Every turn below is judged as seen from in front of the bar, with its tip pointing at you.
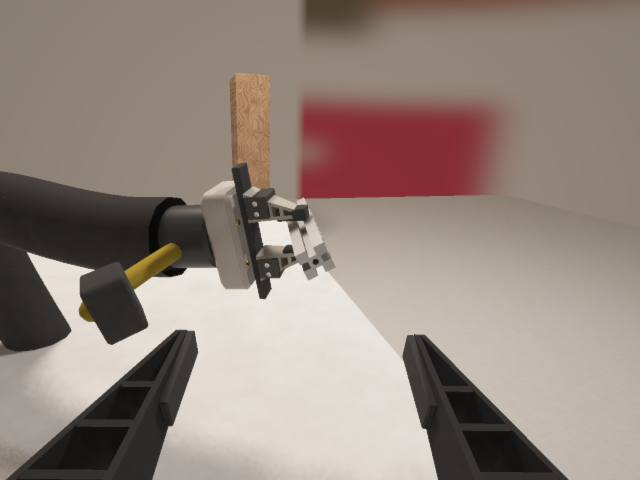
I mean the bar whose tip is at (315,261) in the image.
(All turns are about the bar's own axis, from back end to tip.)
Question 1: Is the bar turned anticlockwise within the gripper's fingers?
yes
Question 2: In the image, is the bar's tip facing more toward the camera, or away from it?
toward
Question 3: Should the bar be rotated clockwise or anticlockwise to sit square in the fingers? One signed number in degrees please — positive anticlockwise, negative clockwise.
-18
